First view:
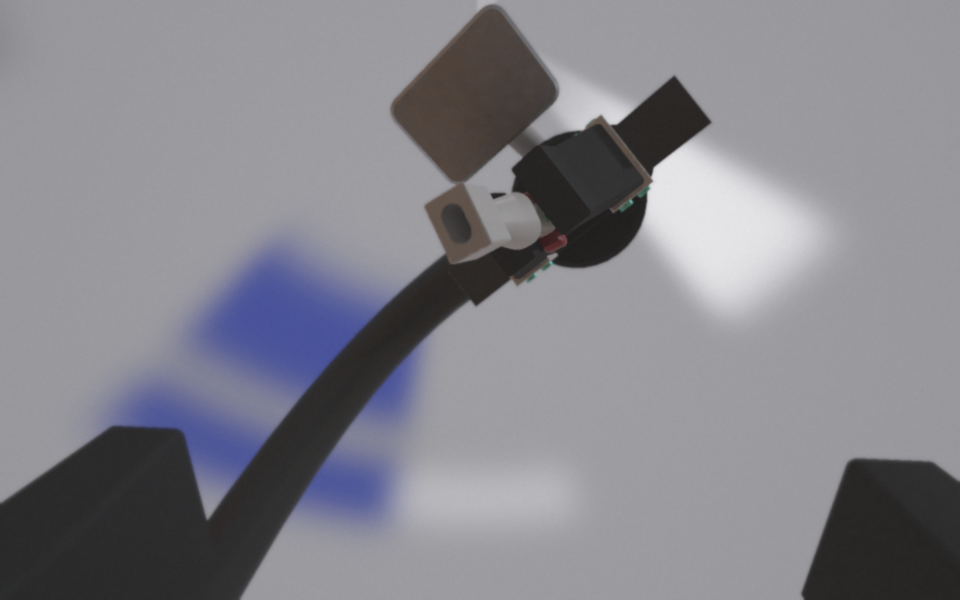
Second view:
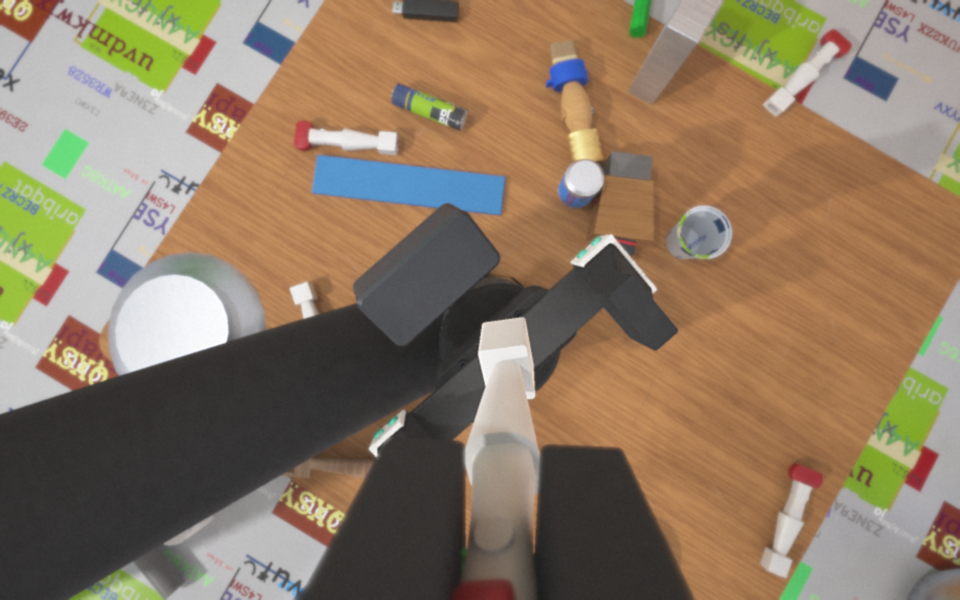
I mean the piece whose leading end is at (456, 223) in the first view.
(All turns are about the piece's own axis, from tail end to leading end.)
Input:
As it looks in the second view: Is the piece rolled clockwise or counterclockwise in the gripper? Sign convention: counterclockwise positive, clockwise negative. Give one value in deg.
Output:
11.3

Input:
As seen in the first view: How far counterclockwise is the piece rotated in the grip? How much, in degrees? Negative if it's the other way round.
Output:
-11.3

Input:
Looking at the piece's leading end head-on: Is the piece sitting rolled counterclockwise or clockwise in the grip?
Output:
Clockwise

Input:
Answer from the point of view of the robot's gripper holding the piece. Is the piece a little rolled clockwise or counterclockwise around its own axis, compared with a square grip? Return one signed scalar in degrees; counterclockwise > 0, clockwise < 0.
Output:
11.3
